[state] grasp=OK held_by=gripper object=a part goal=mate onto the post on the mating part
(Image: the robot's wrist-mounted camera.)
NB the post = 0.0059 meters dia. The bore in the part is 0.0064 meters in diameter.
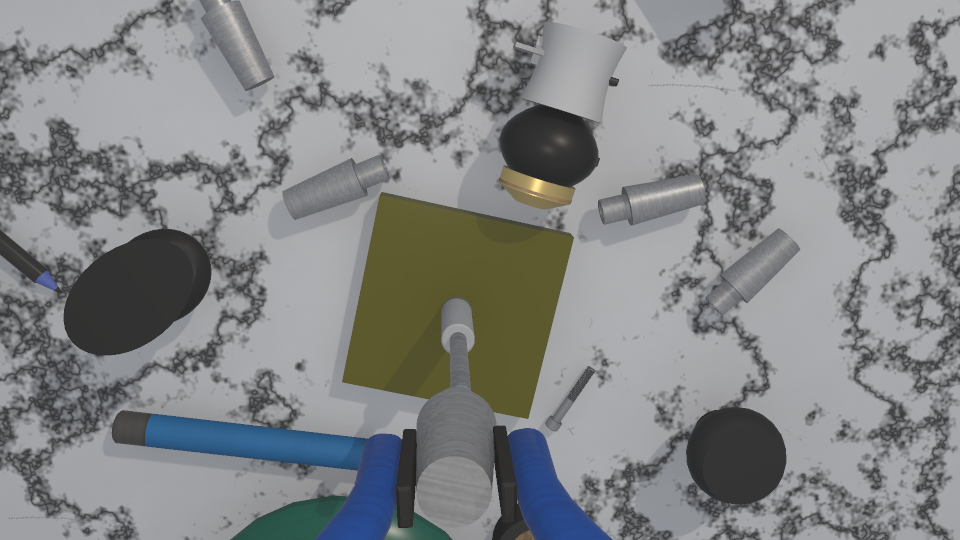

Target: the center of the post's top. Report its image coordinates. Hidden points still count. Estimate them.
(461, 394)

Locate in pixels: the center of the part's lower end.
(457, 409)

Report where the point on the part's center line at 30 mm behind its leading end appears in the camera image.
(455, 467)

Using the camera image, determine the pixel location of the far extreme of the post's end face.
(461, 404)

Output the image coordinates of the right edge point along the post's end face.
(471, 393)

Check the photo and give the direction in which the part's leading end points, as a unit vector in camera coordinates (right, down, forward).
[-0.01, -0.16, 0.99]

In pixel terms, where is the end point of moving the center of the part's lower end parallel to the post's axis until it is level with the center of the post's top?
(453, 325)

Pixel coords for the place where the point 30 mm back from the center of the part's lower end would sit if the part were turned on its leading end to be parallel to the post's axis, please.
(459, 475)

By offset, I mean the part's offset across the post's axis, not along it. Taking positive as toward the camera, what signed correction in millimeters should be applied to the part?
-20.5 mm

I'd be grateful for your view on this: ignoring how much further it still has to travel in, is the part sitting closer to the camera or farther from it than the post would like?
closer

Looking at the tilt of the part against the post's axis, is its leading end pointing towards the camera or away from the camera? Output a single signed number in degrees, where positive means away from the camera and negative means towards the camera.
2.8

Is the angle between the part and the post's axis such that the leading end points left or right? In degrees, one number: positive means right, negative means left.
1.4

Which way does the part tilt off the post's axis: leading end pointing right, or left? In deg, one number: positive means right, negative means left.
1.4

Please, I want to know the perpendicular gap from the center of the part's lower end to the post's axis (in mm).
20.5 mm
